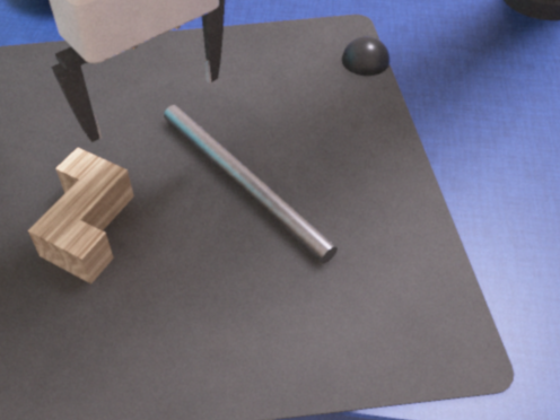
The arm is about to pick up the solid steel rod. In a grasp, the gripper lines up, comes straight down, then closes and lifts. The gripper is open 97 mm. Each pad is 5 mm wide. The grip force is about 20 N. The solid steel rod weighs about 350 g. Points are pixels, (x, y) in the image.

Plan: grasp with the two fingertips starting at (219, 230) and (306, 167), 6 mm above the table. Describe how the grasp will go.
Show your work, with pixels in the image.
Way in: clear.
The fingers overlap it by 10 mm from their tips.
Width at the pads: 16 mm
Once gripped, the pads press on it head-on.
Weight: about 350 g
Center of mass: (242, 176), 28 mm horizontally from the middle of where it's gripped
The pads can hold that.
Answer: It's held firmly, and lifts cleanly.
